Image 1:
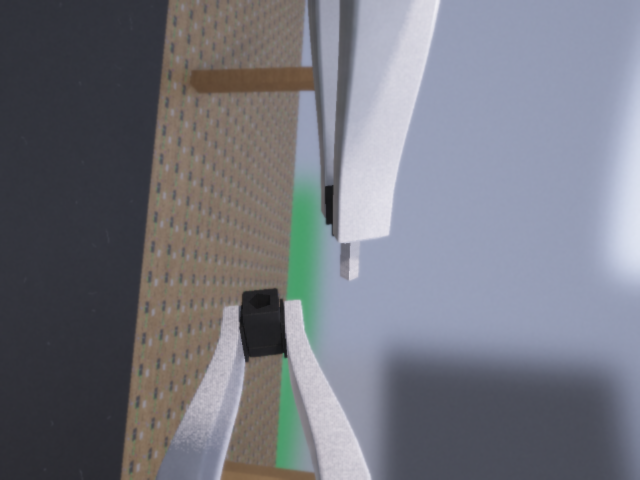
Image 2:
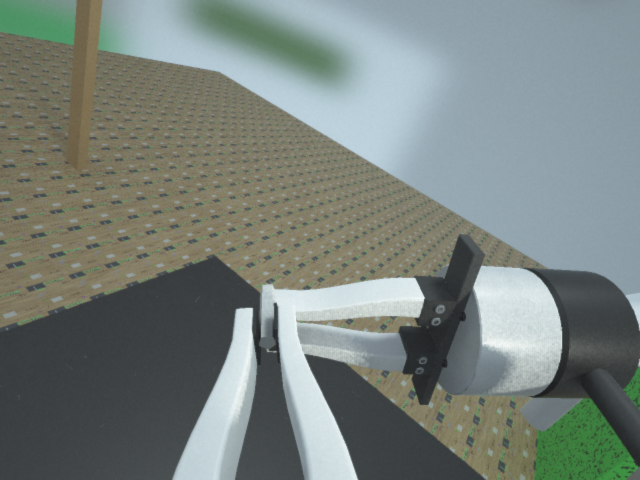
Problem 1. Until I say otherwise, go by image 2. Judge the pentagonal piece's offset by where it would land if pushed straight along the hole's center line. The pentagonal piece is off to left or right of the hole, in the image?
Left

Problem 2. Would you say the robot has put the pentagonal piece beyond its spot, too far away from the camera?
No

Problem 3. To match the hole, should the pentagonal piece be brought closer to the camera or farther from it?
Farther

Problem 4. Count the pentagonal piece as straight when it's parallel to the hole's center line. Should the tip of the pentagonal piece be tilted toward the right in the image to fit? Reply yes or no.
no

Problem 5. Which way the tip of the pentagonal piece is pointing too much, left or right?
It points too much to the right.

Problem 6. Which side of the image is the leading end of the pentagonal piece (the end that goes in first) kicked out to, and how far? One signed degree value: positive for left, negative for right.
-1.6°
